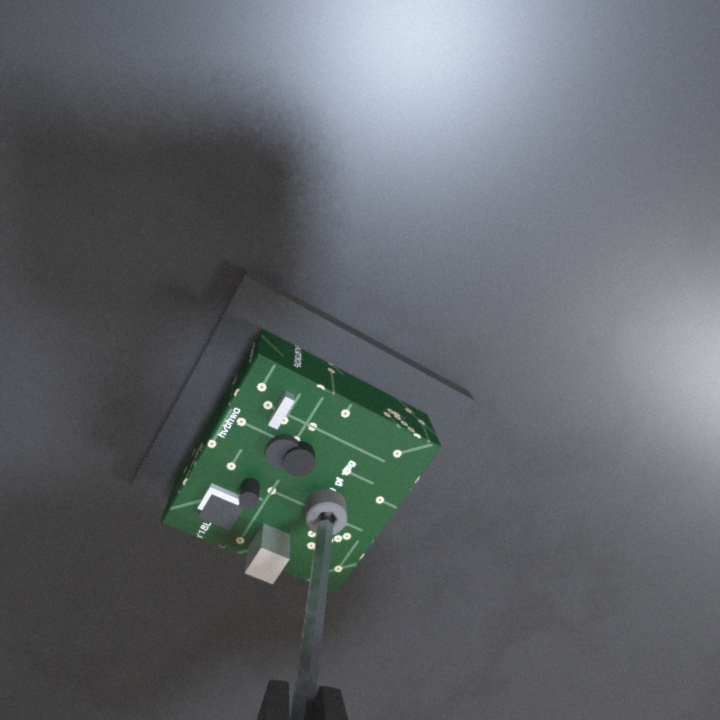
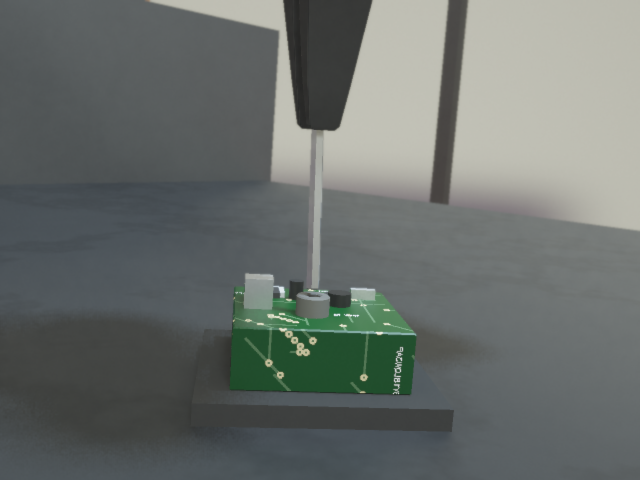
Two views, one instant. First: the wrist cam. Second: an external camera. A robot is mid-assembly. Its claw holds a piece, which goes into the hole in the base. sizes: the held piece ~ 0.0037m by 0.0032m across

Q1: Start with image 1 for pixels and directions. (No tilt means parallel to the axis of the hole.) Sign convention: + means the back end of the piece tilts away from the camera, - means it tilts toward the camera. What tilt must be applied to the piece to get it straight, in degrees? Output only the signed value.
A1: +2.5
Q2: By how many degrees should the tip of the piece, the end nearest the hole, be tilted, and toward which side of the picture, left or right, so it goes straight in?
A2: 6.4° to the left
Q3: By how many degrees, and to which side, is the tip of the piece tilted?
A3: 6.4° to the right
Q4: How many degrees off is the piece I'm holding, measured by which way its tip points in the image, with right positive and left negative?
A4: 6.4°
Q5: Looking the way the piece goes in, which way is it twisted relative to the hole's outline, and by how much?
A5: Counterclockwise, 14.8°
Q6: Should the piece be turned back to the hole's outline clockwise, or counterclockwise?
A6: clockwise
